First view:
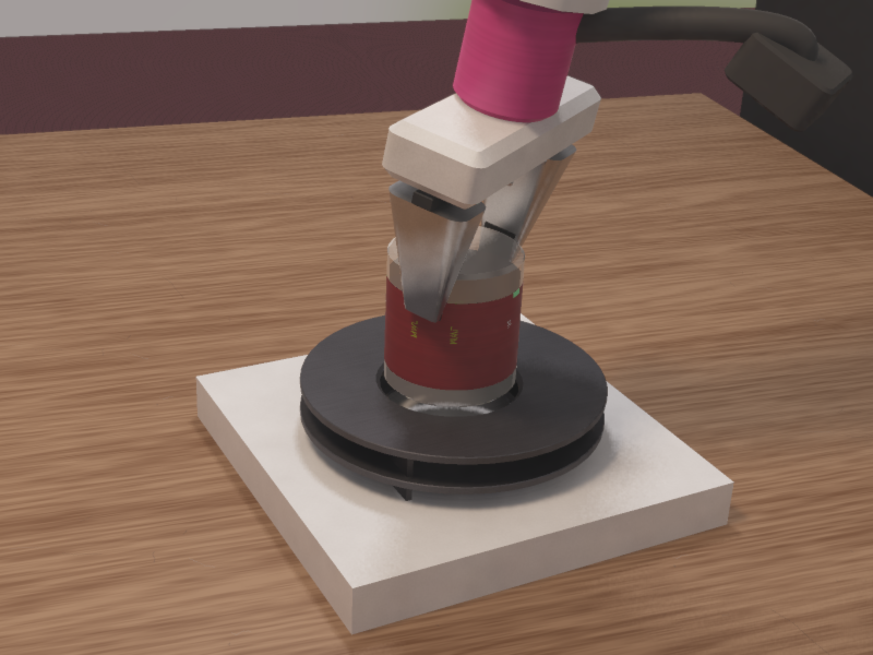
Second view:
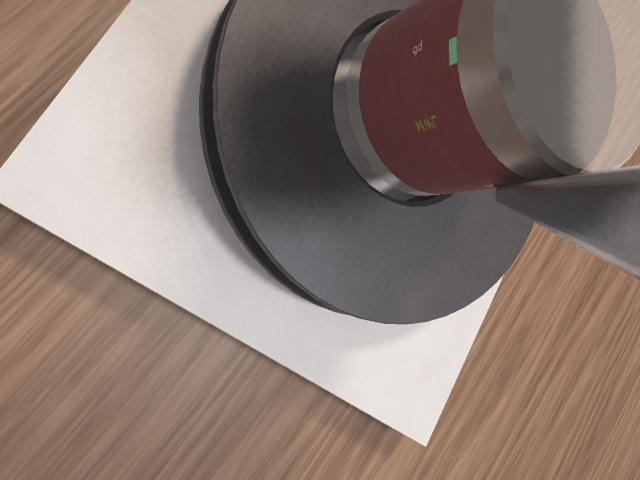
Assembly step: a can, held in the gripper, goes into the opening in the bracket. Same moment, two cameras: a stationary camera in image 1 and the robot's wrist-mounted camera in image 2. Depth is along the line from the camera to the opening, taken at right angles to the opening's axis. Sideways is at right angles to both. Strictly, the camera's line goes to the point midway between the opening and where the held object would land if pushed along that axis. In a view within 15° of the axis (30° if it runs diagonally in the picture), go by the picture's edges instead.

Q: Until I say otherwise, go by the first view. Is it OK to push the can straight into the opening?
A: Yes. It's lined up and straight, so slide it straight in.
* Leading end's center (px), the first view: (449, 376)
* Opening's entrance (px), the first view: (449, 379)
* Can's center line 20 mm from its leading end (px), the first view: (451, 340)
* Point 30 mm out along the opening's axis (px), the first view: (452, 324)
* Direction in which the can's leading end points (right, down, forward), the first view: [-0.04, 0.90, 0.44]
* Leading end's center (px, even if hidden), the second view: (417, 108)
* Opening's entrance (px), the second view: (414, 109)
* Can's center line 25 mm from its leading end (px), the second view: (466, 92)
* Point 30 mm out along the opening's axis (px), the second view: (474, 89)
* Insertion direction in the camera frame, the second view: [-0.47, -0.01, 0.88]
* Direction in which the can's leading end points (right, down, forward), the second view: [-0.47, -0.01, 0.88]
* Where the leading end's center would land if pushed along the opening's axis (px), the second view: (414, 109)
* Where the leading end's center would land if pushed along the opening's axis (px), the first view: (449, 379)
